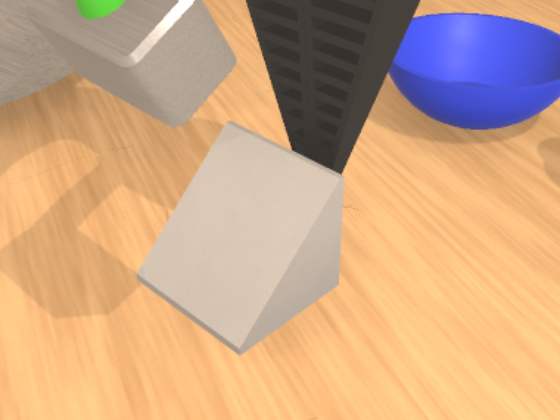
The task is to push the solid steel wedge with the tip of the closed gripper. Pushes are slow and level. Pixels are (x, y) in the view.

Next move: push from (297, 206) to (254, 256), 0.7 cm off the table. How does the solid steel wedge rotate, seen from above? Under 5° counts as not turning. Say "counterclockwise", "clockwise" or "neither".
neither
